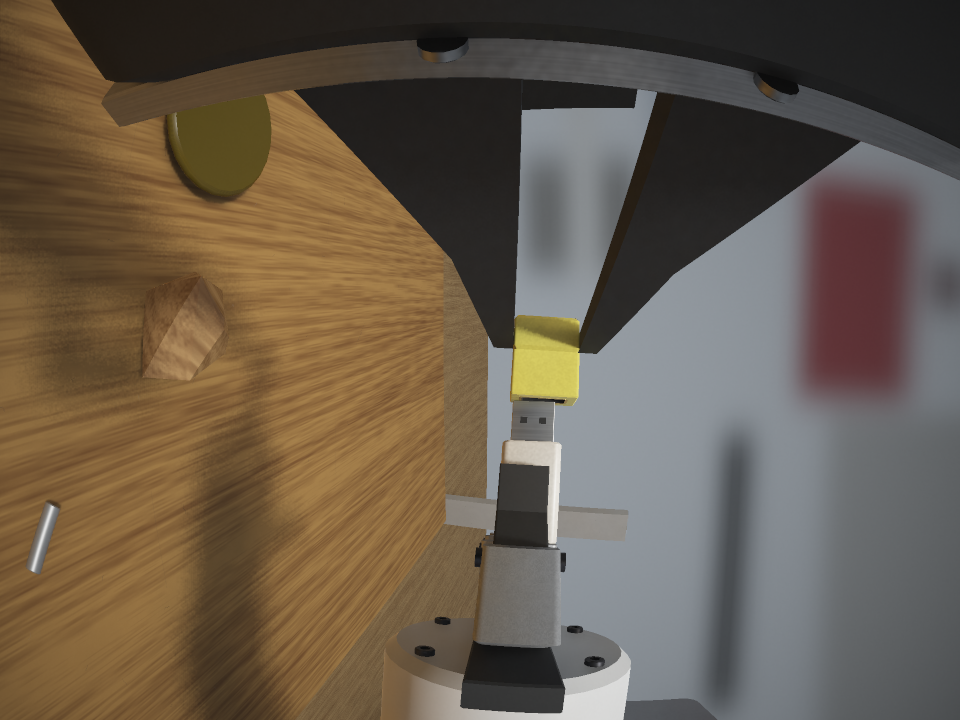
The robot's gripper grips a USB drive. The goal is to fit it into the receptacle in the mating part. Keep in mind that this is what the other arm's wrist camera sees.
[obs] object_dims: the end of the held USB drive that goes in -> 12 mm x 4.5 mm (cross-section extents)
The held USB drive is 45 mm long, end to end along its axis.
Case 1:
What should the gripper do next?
Twist the USB drive 5 deg clockwise, as seen from its back end. Shift the USB drive 2.5 mm to the right and 0.9 mm nearer to the camera. Then slide it straight in.
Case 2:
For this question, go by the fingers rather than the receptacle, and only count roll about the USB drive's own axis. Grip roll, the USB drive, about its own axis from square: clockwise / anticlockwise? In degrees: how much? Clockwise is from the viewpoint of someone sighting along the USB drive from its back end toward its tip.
Anticlockwise, 5 deg
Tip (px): (534, 402)
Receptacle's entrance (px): (543, 400)
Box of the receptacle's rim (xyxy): [521, 397, 565, 403]
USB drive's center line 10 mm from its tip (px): (532, 436)
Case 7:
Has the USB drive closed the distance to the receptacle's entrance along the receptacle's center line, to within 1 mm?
Yes
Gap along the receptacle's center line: 0.5 mm
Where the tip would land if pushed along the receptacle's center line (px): (534, 400)
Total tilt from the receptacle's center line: 1 deg
